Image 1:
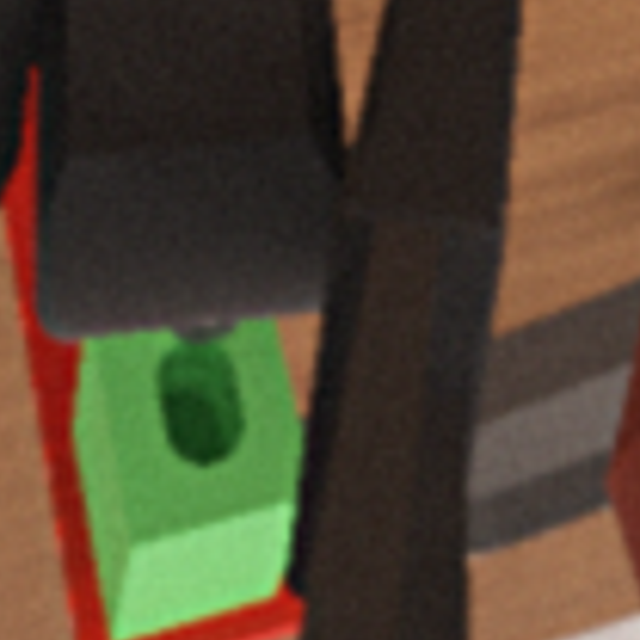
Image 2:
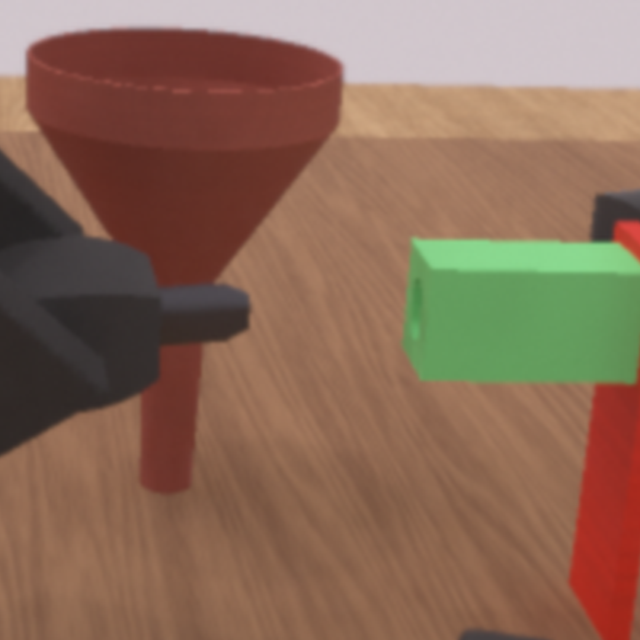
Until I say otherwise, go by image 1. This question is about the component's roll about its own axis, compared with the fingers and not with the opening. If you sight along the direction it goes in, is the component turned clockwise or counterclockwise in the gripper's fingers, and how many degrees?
Counterclockwise, 15 degrees
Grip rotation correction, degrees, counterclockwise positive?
-15°
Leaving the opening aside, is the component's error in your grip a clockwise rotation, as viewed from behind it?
No
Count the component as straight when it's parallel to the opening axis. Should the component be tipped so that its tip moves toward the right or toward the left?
Its tip should move toward the left.
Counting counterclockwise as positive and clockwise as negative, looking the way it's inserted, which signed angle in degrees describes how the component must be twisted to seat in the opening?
10°
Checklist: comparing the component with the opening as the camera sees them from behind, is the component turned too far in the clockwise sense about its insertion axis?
Yes
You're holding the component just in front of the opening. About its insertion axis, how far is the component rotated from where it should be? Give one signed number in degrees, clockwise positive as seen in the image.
+10°
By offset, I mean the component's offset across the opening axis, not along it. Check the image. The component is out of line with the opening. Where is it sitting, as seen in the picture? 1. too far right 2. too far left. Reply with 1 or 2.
2
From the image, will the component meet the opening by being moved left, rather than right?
No
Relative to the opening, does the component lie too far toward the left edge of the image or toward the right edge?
It lies too far toward the left edge.
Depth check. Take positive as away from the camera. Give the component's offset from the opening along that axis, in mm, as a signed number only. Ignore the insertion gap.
-0.8
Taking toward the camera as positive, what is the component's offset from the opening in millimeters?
0.8 mm
